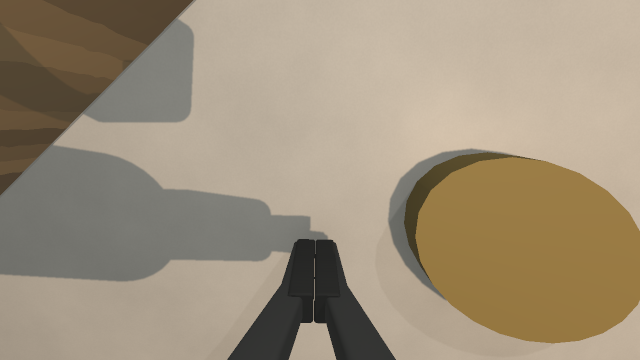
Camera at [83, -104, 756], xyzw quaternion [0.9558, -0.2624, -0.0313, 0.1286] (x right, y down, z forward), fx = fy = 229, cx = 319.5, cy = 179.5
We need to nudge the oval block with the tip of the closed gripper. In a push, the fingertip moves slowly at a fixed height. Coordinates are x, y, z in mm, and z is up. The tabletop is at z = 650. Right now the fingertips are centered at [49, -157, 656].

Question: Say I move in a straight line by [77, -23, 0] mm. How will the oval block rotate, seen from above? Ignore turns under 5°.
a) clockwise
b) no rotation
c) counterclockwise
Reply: a
